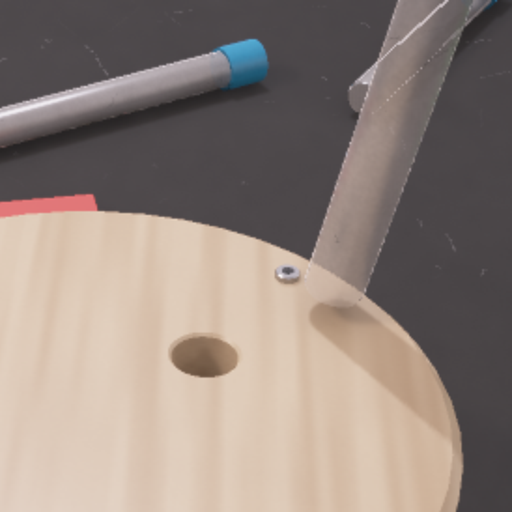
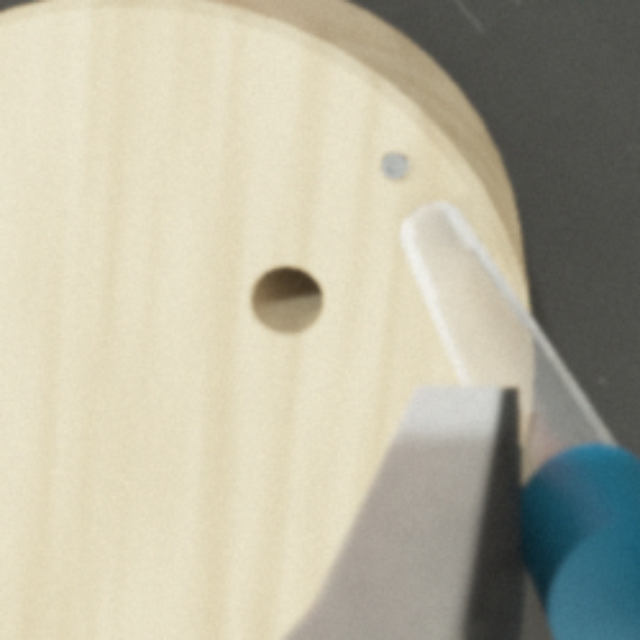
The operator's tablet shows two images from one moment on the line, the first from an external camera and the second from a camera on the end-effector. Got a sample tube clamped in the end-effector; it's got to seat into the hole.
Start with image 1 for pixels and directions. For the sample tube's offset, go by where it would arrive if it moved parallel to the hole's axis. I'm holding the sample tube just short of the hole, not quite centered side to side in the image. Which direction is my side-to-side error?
Rightward.
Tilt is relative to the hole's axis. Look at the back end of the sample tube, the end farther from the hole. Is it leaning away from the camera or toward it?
Away
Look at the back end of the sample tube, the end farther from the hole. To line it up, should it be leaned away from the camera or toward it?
Toward it
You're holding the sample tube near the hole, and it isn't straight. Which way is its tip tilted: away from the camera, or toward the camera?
toward
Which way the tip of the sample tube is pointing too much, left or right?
It points too much to the left.
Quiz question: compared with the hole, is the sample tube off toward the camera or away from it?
Away from it
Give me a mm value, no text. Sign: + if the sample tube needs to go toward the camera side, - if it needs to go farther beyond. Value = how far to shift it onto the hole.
14.7
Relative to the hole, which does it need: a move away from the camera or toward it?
toward
